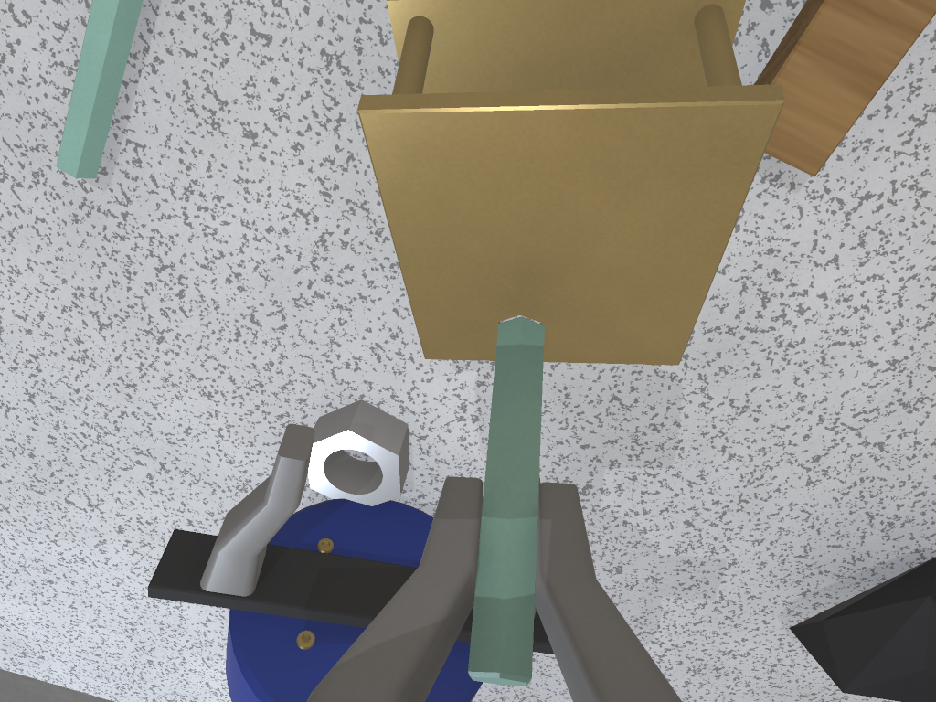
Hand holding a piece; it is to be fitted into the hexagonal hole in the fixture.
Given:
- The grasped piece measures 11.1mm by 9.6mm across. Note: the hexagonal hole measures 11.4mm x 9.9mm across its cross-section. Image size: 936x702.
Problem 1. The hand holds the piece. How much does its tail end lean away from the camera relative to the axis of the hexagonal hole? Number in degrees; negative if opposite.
-2
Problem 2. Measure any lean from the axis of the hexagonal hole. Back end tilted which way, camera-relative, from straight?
Toward the camera.
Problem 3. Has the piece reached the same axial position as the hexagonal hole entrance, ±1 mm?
No
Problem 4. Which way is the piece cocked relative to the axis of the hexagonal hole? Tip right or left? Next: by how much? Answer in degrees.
Right, 1°
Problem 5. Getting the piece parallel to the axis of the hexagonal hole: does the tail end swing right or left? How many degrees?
Right, 1°
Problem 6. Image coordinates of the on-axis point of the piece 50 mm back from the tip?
(506, 569)
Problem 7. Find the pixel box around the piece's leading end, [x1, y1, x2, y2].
[501, 317, 541, 342]
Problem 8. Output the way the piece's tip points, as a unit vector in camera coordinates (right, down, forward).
[0.10, -0.83, 0.54]
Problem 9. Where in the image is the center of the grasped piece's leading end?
(521, 330)
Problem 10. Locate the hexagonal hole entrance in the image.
(520, 329)
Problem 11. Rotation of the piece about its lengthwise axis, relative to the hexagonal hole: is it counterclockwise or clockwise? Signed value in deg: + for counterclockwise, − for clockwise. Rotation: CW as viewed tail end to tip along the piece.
-2
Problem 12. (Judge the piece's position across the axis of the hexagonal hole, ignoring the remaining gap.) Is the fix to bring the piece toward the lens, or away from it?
Away from the lens, 10 mm.
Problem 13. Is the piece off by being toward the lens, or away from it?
Toward the lens, 10 mm.
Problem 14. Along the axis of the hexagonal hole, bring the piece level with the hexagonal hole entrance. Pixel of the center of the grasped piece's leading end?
(522, 304)
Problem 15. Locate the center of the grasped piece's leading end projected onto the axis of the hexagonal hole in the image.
(519, 354)
